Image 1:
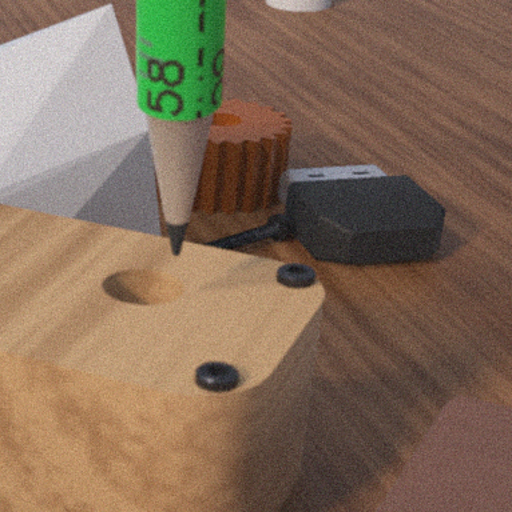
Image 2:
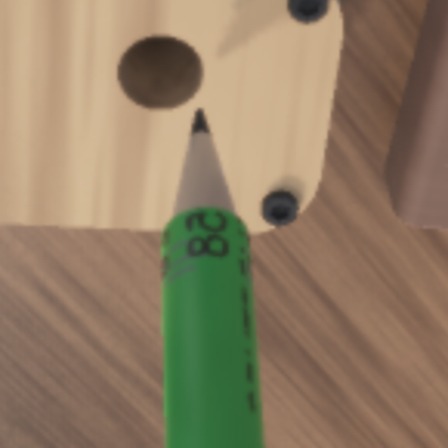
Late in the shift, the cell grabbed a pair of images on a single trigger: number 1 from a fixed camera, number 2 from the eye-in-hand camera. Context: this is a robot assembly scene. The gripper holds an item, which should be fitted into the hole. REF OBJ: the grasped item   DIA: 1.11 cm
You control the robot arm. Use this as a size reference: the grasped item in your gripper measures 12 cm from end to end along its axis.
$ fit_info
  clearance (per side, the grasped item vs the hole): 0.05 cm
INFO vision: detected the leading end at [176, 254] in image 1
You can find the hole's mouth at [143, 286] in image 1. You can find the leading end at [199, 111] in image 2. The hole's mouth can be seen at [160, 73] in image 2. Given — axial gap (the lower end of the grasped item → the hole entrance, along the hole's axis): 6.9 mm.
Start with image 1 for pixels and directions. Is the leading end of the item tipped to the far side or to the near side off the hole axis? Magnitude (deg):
9° to the far side
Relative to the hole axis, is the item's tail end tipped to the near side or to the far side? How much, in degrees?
9° to the near side
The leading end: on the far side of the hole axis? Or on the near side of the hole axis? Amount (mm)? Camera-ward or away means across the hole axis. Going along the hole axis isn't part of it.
3.3 mm to the near side
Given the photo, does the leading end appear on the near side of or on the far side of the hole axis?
Near side
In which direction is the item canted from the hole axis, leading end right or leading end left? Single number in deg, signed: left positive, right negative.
-3
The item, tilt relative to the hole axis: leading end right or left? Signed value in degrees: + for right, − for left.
+3
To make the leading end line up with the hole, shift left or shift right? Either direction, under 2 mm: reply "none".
Left
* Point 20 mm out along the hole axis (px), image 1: [151, 156]
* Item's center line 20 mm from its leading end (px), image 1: [178, 126]
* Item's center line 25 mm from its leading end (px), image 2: [205, 245]
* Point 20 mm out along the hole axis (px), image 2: [163, 153]
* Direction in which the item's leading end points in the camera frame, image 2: [-0.04, -0.73, 0.69]
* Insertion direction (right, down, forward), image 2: [-0.05, -0.60, 0.80]
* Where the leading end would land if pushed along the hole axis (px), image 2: [197, 84]
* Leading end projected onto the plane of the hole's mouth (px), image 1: [173, 298]
